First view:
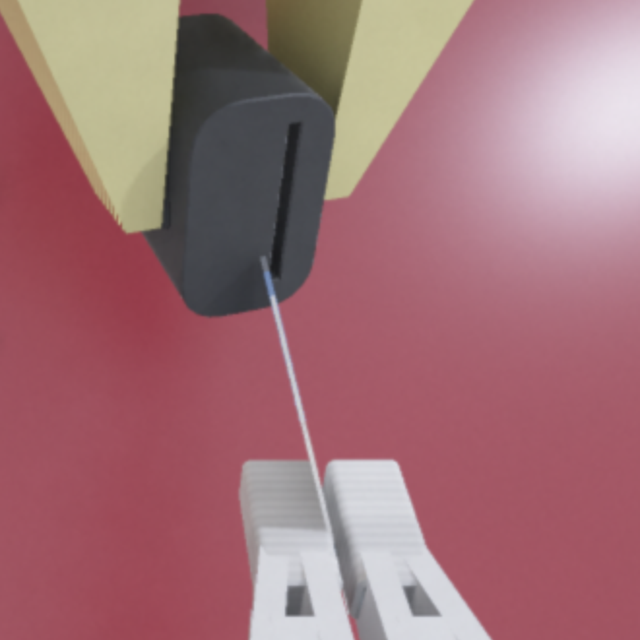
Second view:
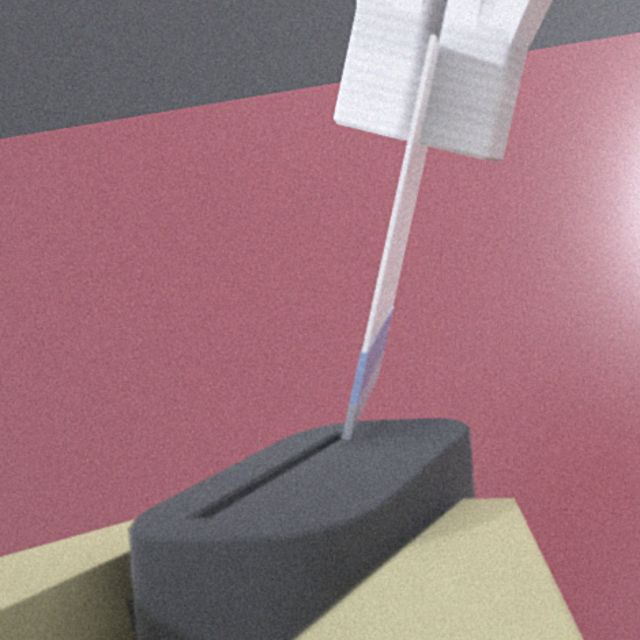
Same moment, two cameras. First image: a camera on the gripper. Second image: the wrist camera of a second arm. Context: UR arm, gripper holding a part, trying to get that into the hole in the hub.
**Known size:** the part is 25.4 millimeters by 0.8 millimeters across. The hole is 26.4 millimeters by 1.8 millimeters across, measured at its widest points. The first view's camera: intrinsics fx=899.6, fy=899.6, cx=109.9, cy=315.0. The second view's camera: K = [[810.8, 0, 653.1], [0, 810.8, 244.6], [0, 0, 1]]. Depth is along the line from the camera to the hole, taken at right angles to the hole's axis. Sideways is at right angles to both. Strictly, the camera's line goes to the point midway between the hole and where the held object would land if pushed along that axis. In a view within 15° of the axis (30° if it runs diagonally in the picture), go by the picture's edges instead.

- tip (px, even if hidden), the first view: (278, 320)
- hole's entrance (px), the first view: (284, 206)
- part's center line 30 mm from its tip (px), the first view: (312, 459)
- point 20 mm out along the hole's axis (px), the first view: (352, 284)
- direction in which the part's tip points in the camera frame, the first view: [0.00, -0.61, 0.80]
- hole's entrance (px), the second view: (283, 467)
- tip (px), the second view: (362, 402)
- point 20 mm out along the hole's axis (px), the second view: (268, 270)
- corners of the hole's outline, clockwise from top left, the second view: (189, 517), (336, 432), (351, 431), (208, 516)
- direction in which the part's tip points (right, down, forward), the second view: [-0.24, 0.97, 0.08]
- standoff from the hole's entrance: 1.9 mm
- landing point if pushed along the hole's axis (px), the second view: (363, 417)
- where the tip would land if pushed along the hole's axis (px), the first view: (273, 313)
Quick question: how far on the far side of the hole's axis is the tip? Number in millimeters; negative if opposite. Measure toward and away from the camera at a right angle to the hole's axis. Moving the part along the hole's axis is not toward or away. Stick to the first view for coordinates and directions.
+16.5
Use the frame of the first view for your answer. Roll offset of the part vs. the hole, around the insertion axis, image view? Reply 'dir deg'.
ccw 17.0
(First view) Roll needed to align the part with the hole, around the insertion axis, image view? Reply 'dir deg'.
cw 17.0
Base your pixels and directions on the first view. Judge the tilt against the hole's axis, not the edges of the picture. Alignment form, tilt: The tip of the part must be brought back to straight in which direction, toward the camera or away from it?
The tip must be brought back 11.0° toward the camera.
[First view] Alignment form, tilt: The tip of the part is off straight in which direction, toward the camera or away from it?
The tip is off straight by 11.0° away from the camera.
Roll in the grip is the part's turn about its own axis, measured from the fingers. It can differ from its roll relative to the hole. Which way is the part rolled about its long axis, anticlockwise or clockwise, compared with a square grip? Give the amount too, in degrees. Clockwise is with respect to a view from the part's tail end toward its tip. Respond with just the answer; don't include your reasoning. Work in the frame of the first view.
anticlockwise, 17.0°
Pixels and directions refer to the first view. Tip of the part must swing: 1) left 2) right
1
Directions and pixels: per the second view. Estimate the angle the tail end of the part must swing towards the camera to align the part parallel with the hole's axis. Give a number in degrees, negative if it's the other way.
-8.9
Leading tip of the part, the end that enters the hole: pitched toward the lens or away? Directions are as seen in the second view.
Away
